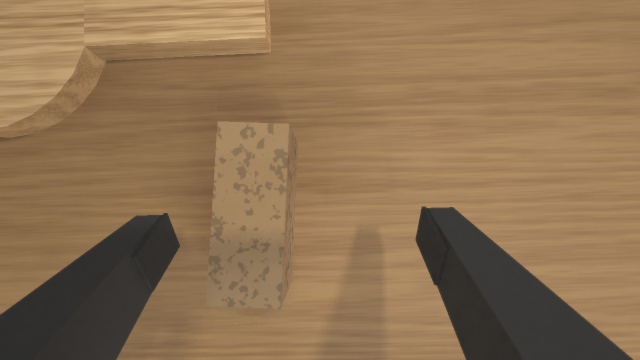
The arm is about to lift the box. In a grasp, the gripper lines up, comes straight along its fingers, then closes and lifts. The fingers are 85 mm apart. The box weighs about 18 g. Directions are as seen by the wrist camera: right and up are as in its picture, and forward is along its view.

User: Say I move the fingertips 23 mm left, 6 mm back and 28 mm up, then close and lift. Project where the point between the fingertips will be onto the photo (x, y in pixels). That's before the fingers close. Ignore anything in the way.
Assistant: [224, 144]

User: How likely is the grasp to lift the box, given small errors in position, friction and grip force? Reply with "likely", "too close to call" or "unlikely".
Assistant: unlikely

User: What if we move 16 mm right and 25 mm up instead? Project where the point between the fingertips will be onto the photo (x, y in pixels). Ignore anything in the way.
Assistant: [342, 155]

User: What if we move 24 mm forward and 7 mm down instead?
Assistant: [300, 233]

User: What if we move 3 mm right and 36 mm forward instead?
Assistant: [307, 214]

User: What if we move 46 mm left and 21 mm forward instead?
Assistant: [190, 218]

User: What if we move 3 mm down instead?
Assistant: [295, 235]
